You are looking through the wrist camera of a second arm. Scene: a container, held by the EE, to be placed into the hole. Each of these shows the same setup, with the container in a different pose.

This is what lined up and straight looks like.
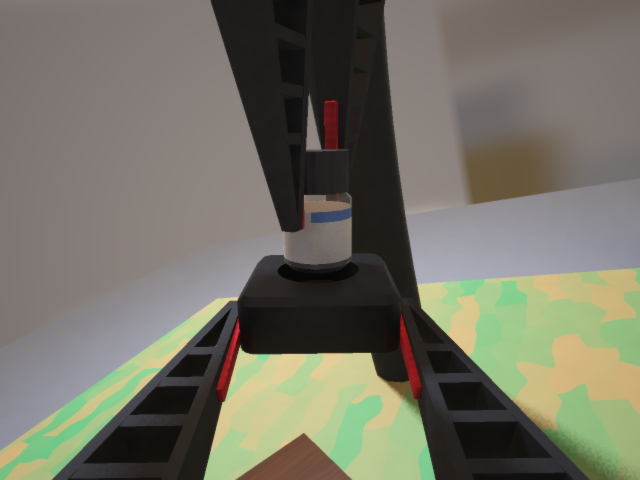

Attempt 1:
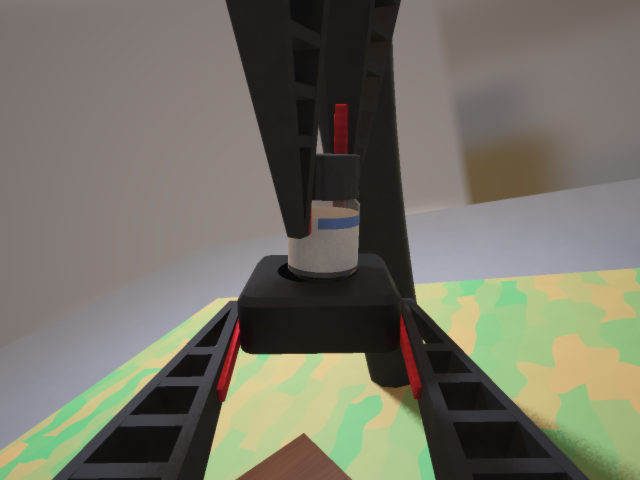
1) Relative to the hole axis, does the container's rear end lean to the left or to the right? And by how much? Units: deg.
right, 2°

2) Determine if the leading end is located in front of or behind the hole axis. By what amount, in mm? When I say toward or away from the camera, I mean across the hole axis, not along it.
in front, 4.9 mm

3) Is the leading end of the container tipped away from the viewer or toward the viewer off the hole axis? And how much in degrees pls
toward, 1°

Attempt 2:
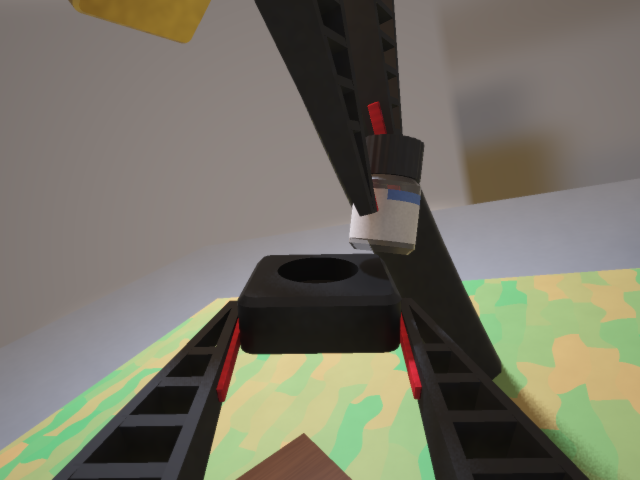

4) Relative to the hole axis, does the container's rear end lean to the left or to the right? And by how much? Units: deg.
right, 6°

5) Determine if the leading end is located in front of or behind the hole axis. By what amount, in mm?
behind, 4.3 mm

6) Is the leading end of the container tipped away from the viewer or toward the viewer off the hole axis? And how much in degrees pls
toward, 16°

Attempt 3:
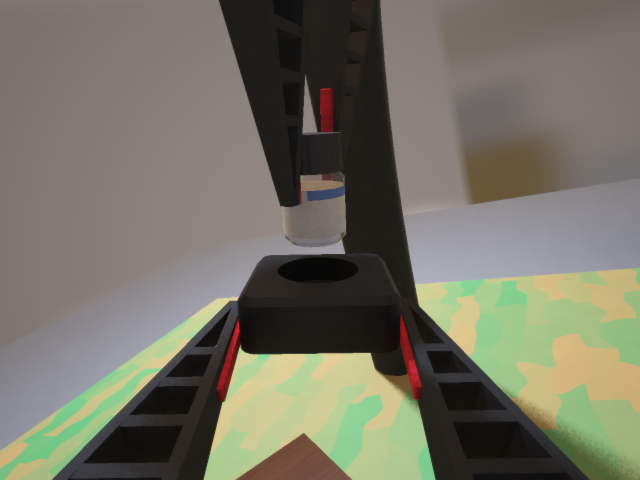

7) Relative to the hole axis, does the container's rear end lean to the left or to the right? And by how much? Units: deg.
left, 2°

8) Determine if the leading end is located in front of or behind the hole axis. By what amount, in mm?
behind, 13.1 mm

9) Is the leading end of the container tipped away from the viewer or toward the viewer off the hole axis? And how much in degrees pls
away, 3°

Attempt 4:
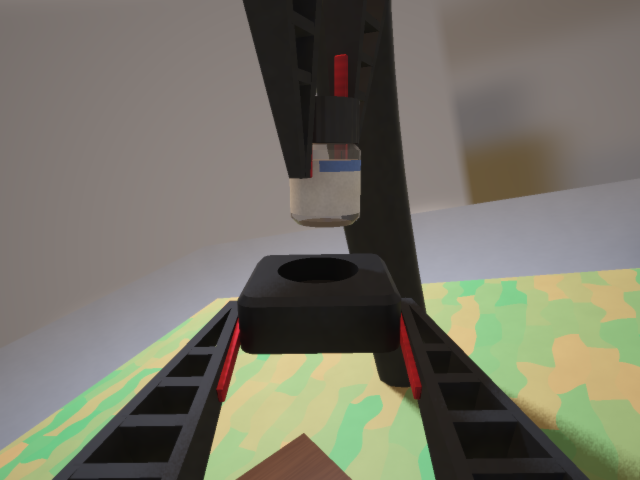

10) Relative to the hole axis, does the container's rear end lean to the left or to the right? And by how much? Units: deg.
right, 1°

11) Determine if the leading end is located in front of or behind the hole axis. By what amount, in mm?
in front, 0.5 mm

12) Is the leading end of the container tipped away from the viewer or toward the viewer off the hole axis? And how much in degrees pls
toward, 2°

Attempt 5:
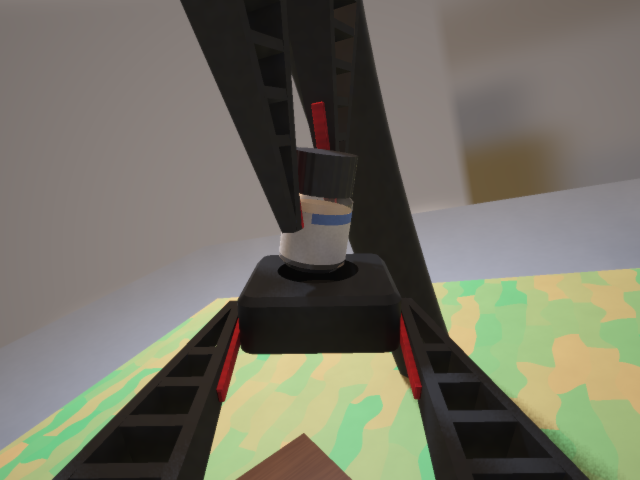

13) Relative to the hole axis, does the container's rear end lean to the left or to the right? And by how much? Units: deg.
right, 8°

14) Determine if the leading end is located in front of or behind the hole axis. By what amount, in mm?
behind, 1.9 mm

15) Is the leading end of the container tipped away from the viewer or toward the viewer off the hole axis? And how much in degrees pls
away, 3°

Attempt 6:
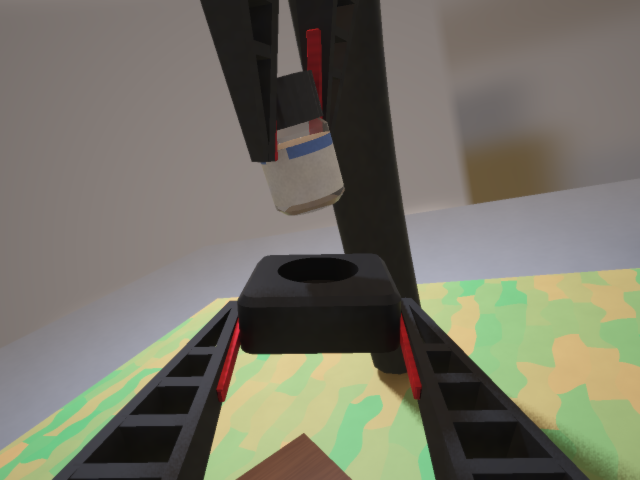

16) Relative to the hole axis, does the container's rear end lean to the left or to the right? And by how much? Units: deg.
left, 15°

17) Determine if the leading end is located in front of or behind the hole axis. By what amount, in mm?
in front, 2.6 mm

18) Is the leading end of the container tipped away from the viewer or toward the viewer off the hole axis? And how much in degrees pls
away, 5°

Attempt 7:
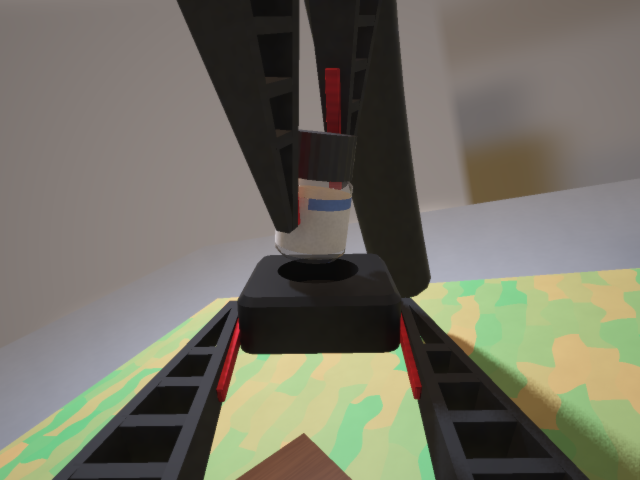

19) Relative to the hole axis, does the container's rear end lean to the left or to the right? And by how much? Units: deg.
right, 7°

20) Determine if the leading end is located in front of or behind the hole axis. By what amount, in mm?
in front, 5.2 mm

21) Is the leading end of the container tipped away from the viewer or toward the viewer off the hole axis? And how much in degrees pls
away, 3°
